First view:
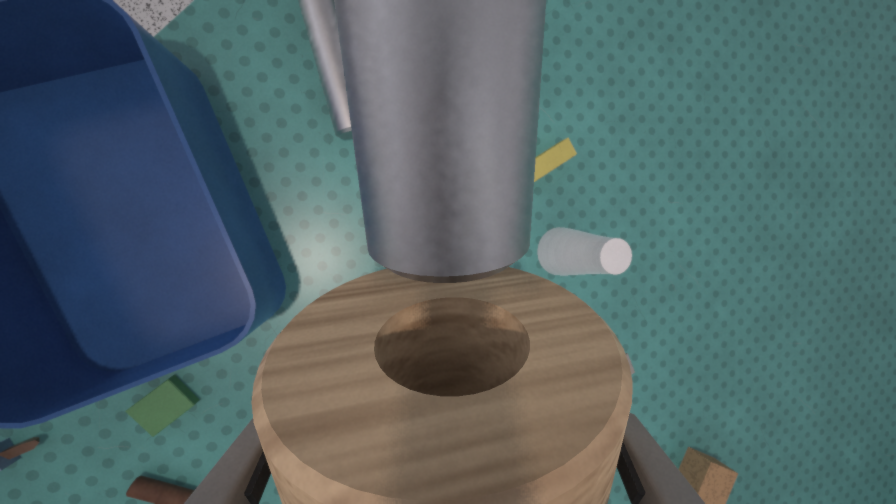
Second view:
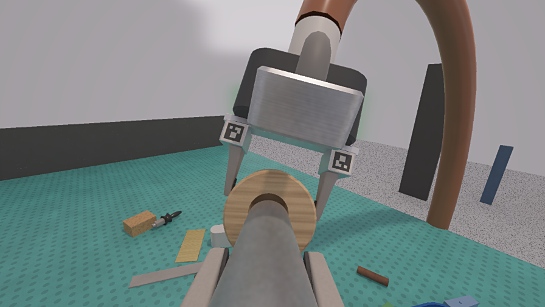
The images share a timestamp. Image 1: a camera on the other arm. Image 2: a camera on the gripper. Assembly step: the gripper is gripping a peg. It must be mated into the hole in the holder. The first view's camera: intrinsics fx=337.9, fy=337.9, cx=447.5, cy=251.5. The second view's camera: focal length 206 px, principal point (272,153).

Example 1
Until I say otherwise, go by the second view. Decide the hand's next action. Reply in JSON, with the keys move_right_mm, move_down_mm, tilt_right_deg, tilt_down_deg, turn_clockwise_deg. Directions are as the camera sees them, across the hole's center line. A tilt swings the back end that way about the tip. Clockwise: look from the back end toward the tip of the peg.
{"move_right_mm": 0.0, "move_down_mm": 0.0, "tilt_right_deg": 0, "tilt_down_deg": 0, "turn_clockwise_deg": 0}
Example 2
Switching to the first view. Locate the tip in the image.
(448,252)
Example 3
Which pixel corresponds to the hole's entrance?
(451,336)
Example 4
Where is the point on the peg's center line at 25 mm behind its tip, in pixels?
(442,65)
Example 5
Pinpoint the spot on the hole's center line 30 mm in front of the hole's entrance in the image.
(445,154)
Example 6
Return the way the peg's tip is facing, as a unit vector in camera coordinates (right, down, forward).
[0.03, 0.92, 0.39]
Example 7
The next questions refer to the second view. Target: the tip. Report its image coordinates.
(267,220)
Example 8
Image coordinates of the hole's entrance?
(268,213)
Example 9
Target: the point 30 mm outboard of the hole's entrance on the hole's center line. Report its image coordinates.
(267,229)
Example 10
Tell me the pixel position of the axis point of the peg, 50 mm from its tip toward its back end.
(265,266)
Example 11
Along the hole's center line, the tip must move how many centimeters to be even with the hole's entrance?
1.6 cm
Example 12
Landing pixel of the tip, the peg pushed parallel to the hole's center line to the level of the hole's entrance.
(268,213)
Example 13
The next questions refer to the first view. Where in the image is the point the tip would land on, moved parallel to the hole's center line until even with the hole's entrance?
(451,336)
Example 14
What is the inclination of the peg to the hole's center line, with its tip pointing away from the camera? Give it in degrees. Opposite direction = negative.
0
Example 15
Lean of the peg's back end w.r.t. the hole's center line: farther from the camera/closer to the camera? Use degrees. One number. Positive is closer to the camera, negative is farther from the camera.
0
